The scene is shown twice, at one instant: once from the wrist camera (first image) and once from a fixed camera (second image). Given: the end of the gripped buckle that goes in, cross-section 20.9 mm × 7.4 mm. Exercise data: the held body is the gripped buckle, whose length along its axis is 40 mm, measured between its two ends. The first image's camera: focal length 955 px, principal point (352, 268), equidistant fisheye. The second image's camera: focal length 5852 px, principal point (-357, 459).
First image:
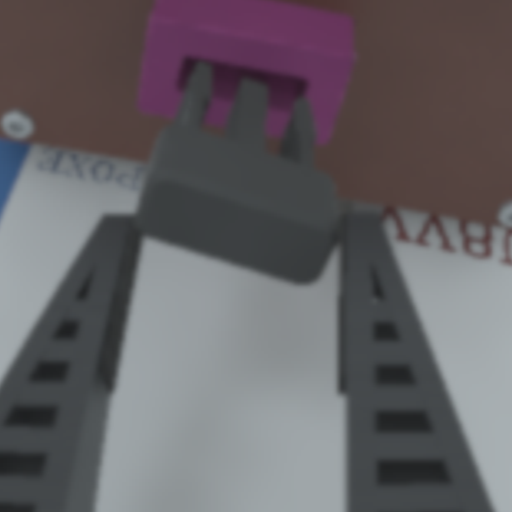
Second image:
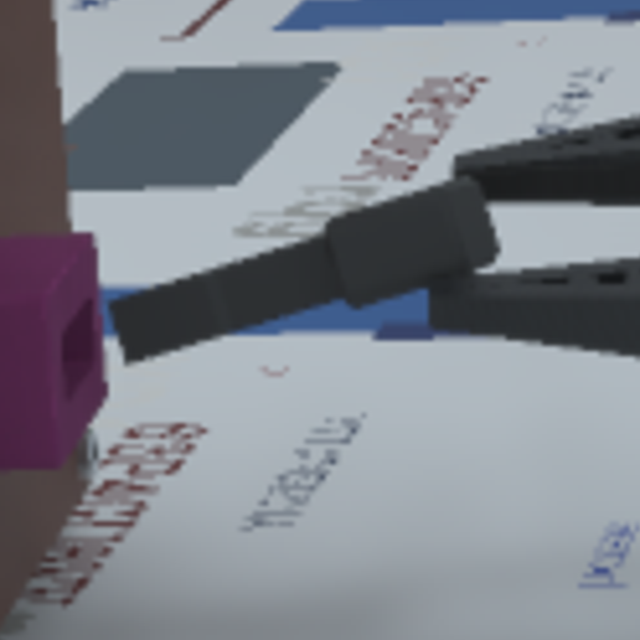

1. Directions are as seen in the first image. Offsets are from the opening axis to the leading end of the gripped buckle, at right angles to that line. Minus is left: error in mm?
1.2 mm
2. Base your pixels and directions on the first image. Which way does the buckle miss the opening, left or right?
right
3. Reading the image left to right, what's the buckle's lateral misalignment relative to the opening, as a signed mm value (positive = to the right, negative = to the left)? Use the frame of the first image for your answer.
+1.2 mm
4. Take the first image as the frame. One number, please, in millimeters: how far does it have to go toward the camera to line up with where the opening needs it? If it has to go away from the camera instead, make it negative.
-1.8 mm
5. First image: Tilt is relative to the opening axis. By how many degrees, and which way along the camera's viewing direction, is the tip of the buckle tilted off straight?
15° away from the camera
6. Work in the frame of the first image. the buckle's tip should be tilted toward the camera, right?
yes
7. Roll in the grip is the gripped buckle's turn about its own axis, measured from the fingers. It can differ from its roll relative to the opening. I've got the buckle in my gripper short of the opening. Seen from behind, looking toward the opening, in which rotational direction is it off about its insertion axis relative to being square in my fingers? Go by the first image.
Clockwise
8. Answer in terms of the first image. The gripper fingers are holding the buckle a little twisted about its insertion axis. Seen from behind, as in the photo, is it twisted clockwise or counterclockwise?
Clockwise
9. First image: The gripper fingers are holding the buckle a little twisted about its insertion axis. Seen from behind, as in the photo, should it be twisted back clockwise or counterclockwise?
Counterclockwise
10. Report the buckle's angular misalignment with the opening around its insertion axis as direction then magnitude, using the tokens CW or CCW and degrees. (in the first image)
CW 9
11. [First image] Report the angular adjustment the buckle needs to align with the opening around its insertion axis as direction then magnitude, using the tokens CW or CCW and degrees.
CCW 9
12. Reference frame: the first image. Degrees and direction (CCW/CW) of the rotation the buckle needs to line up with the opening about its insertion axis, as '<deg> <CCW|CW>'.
9 CCW
